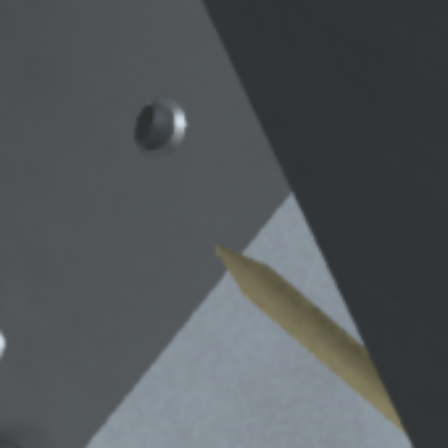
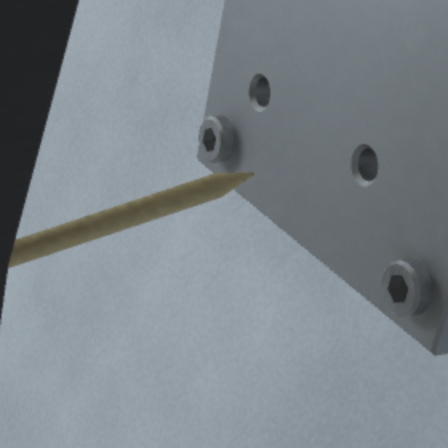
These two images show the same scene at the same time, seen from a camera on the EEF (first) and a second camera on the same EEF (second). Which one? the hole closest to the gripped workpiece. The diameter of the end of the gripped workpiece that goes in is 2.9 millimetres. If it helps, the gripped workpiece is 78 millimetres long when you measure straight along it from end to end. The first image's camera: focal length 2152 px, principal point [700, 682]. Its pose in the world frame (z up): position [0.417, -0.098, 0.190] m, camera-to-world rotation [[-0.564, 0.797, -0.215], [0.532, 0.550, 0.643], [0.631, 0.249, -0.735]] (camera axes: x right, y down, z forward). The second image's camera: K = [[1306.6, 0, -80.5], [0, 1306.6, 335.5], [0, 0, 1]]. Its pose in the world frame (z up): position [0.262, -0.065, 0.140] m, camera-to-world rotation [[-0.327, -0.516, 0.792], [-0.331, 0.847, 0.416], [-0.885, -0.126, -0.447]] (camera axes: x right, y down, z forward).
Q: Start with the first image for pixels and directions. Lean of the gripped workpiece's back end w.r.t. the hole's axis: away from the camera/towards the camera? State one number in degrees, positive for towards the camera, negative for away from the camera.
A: -14

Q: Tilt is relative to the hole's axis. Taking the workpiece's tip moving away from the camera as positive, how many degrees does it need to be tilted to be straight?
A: 14°
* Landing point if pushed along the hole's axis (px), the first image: [131, 207]
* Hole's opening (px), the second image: [364, 165]

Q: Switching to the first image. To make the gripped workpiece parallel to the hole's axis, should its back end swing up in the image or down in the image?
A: Up
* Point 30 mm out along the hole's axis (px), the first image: [434, 245]
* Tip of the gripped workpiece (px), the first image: [217, 247]
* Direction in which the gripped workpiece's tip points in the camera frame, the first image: [-0.74, -0.63, 0.25]
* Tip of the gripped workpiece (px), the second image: [253, 173]
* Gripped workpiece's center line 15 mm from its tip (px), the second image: [129, 214]
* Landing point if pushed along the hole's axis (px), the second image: [329, 165]
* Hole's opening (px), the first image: [160, 128]
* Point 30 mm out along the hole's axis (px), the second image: [124, 191]
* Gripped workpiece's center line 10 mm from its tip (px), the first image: [310, 326]
